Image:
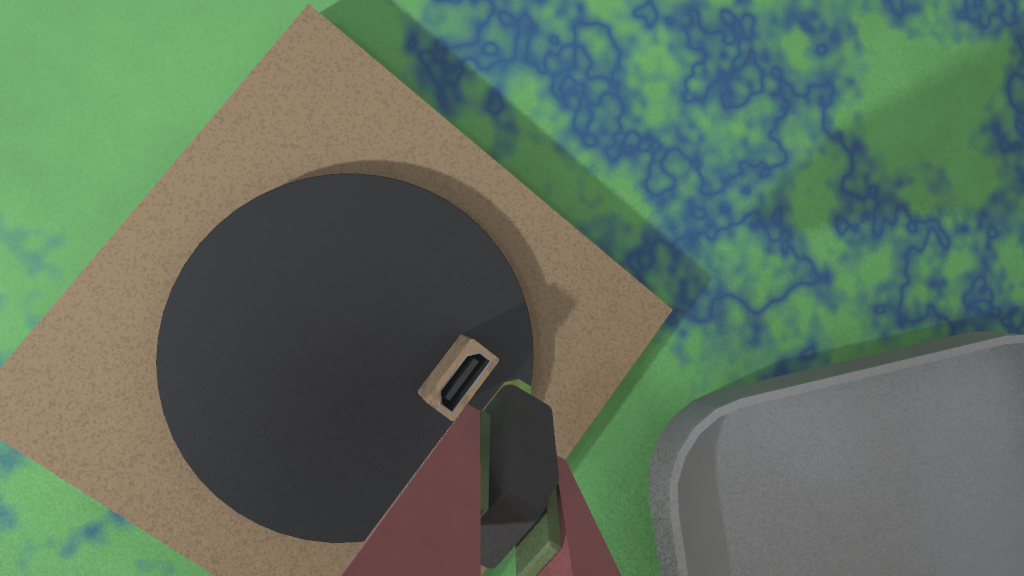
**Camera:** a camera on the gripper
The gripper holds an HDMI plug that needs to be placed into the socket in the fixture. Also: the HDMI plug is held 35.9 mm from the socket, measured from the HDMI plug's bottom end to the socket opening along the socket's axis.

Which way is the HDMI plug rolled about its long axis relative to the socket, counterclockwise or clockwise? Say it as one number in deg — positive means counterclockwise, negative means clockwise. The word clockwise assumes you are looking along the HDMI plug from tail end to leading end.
7
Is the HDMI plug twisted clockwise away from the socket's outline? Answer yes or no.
No
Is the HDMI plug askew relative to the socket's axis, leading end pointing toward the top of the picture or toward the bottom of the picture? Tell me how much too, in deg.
Up, 23°
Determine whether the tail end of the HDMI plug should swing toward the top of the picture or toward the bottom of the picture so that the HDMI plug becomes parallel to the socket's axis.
Up
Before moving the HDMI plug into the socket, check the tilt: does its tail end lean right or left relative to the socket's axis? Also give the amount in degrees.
Left, 13°
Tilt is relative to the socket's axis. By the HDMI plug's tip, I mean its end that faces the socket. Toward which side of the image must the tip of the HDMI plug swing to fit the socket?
Left
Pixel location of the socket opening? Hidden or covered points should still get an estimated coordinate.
(462, 379)
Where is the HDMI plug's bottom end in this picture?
(499, 406)
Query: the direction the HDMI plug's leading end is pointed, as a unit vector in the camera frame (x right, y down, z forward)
[-0.01, -0.41, 0.91]
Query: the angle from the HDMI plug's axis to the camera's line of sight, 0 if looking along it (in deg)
33°
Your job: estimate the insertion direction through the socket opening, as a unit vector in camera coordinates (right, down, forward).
[-0.25, -0.03, 0.97]
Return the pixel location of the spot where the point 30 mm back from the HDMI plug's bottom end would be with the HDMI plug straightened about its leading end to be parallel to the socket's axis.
(545, 439)
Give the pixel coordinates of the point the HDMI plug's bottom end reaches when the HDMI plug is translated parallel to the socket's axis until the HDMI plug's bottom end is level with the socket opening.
(462, 379)
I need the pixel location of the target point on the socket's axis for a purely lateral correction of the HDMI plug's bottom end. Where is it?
(499, 406)
